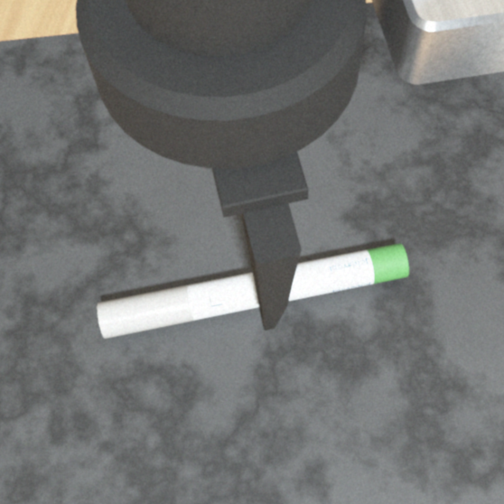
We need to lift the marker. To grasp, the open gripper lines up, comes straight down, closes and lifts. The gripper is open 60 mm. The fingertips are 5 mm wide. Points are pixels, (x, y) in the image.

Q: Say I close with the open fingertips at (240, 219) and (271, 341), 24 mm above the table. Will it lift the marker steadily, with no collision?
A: No
